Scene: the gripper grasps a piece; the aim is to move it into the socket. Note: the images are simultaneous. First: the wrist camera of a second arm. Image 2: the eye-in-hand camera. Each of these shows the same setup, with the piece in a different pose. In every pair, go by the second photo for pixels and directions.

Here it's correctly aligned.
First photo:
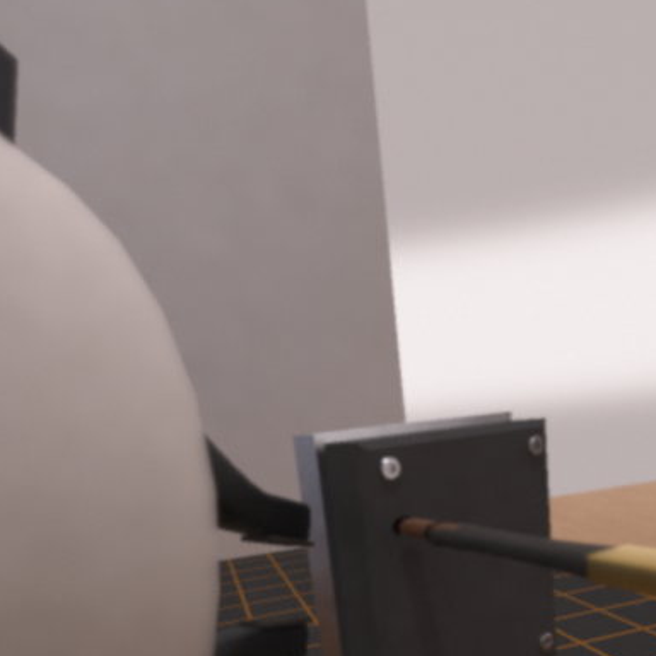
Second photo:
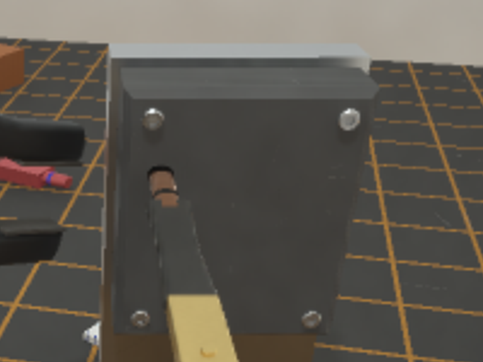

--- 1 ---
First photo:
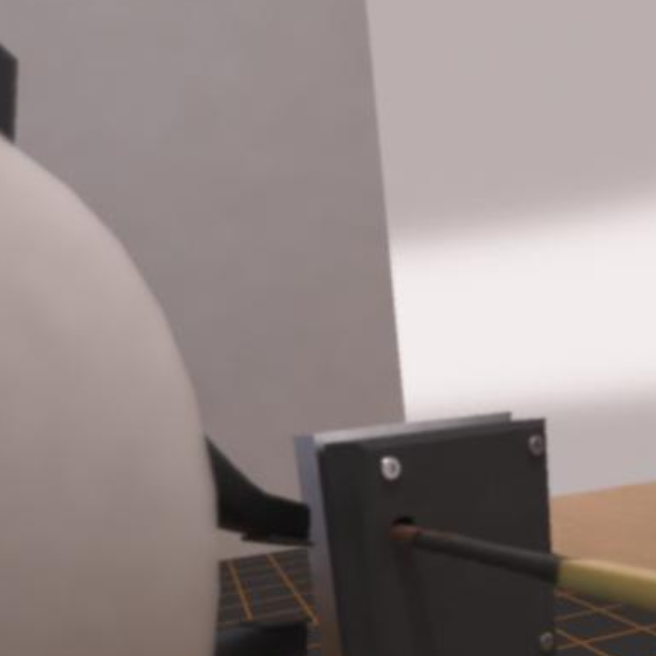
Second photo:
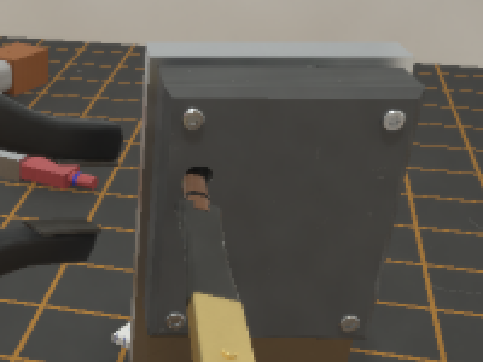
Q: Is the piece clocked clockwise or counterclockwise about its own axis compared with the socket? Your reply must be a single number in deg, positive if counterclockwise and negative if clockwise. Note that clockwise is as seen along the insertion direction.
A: -12

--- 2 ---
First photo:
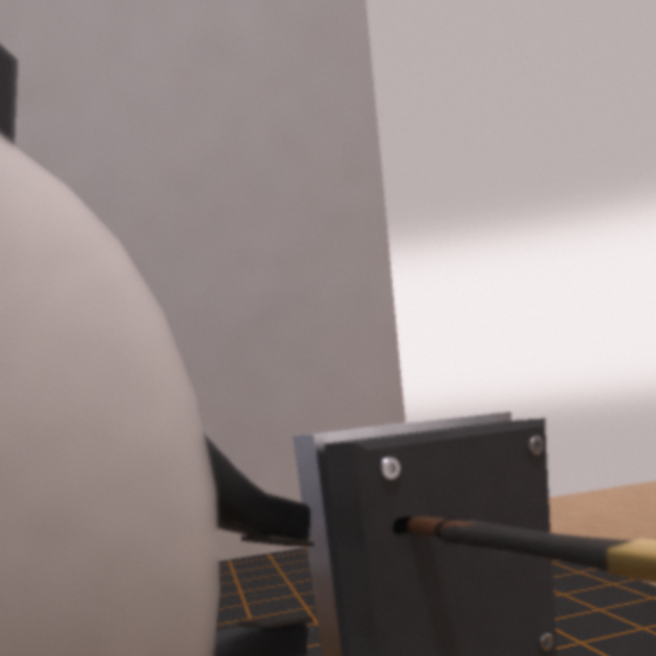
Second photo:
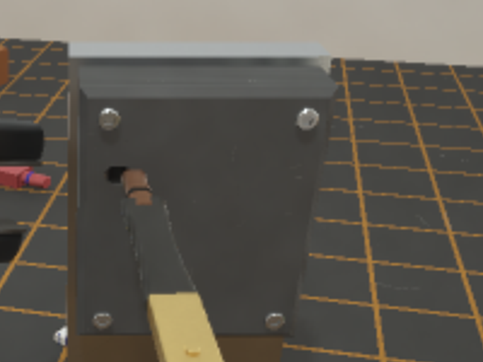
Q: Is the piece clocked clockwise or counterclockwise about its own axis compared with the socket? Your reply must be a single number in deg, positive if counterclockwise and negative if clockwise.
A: 0
